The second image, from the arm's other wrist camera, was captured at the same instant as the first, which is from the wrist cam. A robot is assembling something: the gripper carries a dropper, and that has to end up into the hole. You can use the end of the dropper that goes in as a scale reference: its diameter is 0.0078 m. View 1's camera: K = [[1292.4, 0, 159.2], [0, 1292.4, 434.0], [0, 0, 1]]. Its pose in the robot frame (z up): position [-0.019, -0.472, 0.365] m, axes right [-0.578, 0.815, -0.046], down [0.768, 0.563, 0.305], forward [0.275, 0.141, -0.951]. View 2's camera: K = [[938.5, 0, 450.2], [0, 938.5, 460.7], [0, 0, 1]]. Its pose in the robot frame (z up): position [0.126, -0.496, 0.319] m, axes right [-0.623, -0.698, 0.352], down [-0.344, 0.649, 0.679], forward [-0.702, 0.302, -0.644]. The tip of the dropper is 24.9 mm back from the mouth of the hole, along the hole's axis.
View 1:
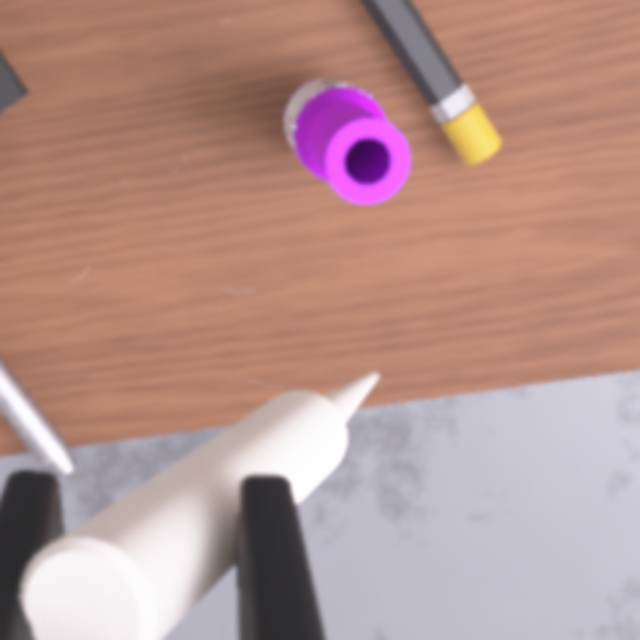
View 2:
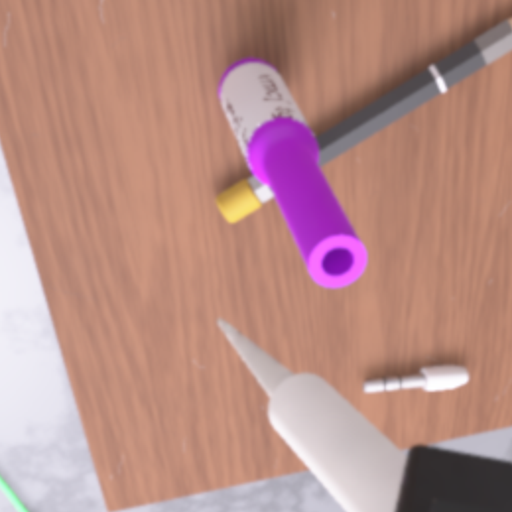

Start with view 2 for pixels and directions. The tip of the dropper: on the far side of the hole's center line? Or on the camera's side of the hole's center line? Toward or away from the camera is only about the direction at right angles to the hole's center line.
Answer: camera's side
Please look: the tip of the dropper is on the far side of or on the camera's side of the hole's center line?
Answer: camera's side
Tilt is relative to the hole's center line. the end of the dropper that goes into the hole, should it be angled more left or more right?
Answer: right
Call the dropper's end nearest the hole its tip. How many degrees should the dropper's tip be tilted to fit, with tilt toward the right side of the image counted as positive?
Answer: 11.9°
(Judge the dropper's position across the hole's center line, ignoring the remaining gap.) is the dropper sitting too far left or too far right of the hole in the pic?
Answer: too far left
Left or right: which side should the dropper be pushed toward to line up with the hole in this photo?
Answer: right
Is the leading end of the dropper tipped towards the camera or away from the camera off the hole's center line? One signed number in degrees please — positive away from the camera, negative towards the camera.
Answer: 14.2
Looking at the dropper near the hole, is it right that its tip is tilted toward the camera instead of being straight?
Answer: No
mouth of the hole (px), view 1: (367, 161)
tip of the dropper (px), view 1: (374, 375)
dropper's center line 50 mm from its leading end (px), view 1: (308, 429)
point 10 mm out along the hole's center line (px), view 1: (373, 167)
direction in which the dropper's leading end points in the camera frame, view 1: [0.35, -0.20, 0.92]
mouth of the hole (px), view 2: (337, 261)
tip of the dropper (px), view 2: (220, 321)
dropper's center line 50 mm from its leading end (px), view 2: (293, 397)
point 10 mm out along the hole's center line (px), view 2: (348, 282)
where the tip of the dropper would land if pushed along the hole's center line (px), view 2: (201, 264)
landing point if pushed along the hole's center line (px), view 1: (360, 343)
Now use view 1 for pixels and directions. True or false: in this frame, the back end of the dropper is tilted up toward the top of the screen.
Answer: True
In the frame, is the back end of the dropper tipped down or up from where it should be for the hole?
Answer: up
